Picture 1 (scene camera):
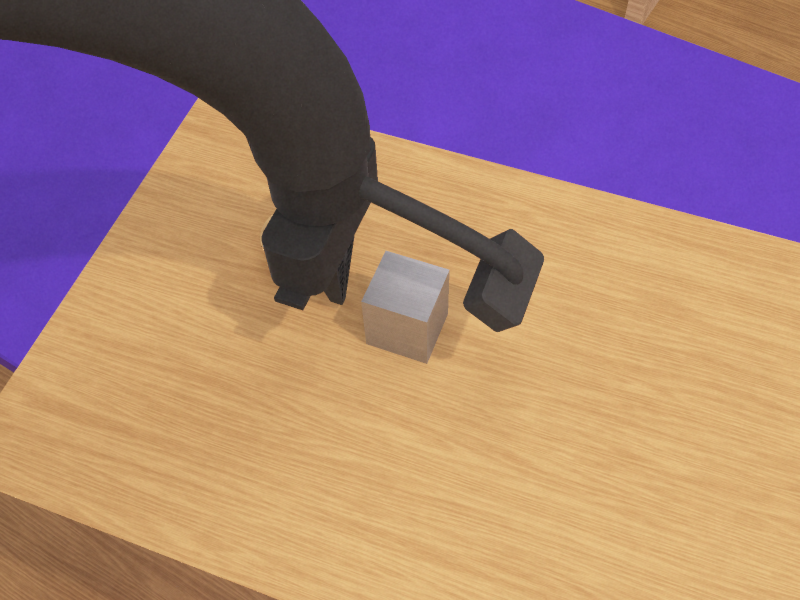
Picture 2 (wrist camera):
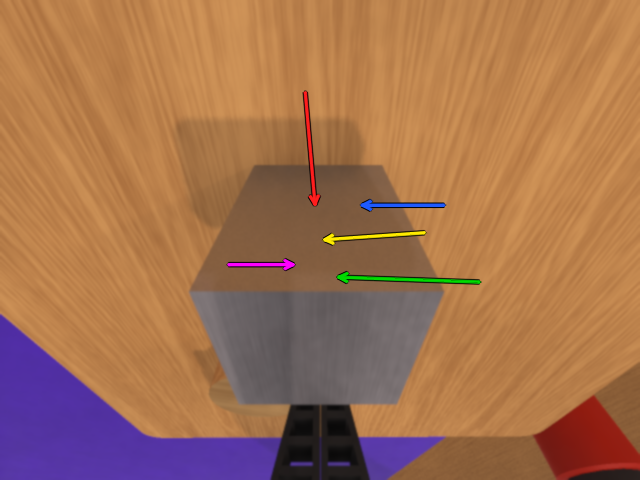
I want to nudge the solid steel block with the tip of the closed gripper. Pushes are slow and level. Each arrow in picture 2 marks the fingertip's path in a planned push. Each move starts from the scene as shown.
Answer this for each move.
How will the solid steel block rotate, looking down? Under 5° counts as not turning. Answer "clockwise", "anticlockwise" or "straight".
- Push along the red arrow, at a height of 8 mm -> straight
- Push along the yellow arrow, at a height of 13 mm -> straight
